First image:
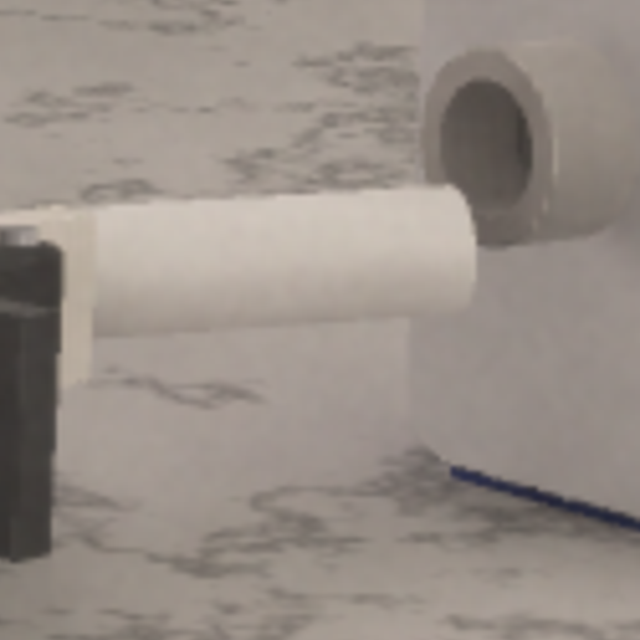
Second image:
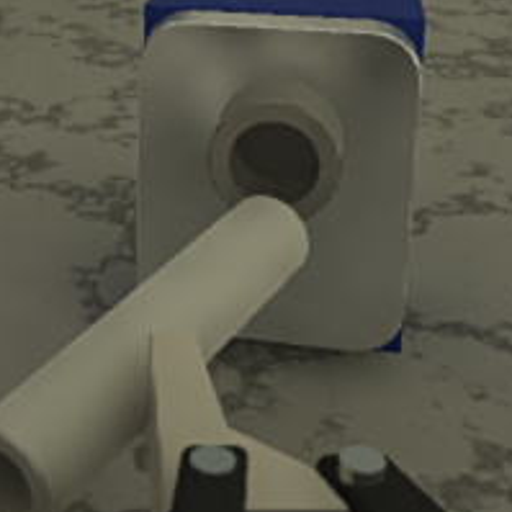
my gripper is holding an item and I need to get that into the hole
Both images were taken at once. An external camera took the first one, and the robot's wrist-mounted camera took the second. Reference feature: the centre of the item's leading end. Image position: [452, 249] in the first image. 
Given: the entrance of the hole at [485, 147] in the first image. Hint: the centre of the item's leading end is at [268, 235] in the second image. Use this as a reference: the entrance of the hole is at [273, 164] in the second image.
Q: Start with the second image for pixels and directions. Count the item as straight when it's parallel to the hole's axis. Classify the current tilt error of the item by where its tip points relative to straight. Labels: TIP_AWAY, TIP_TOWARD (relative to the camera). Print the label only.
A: TIP_TOWARD
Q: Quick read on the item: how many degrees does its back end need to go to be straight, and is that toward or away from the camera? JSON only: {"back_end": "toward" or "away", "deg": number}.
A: {"back_end": "toward", "deg": 5}
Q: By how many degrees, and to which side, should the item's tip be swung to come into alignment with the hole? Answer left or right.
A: 20 degrees, left
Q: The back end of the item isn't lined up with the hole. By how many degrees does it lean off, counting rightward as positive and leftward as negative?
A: -20°
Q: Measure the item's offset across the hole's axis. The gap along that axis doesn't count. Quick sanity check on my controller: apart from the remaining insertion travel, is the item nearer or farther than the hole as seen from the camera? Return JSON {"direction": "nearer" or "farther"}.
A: {"direction": "farther"}
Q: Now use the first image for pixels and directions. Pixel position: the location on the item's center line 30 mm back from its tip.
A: [198, 266]
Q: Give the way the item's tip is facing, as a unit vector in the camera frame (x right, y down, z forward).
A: [0.93, -0.06, 0.35]
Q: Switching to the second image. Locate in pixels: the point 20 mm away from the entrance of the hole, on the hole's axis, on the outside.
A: [264, 212]
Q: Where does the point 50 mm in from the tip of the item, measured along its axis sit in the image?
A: [105, 386]
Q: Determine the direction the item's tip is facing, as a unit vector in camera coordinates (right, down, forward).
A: [0.55, -0.25, 0.80]
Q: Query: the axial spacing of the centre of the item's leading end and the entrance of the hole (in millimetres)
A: 4 mm
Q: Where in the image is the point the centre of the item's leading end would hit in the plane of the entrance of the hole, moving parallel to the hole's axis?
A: [270, 225]
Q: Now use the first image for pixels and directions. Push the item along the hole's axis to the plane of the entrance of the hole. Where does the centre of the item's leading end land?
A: [480, 246]
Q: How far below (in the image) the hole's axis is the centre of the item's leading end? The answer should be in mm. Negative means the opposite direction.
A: +11
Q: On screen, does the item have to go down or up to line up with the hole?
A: Up
